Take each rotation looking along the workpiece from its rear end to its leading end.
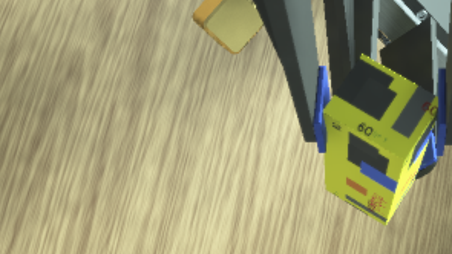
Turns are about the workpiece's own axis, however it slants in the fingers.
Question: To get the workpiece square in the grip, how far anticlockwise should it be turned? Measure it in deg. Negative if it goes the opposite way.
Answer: 29
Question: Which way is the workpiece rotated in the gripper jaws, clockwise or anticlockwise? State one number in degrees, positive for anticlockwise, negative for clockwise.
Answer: -29
